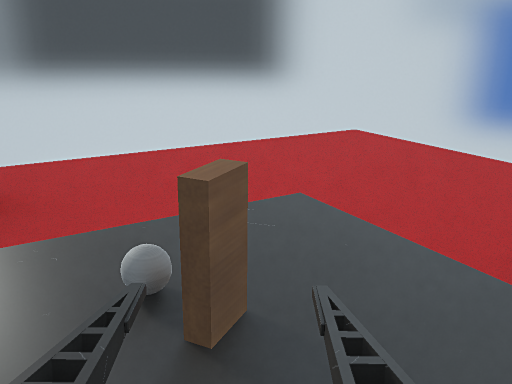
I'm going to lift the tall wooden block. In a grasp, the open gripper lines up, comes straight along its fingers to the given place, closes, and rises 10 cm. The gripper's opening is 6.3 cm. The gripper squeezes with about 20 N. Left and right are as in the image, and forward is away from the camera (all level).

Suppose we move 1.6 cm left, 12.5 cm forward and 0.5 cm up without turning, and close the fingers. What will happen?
It's held firmly, and lifts cleanly.

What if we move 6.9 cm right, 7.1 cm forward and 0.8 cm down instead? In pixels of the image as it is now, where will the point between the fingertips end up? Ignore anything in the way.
(364, 236)

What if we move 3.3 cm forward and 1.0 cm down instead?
(233, 272)
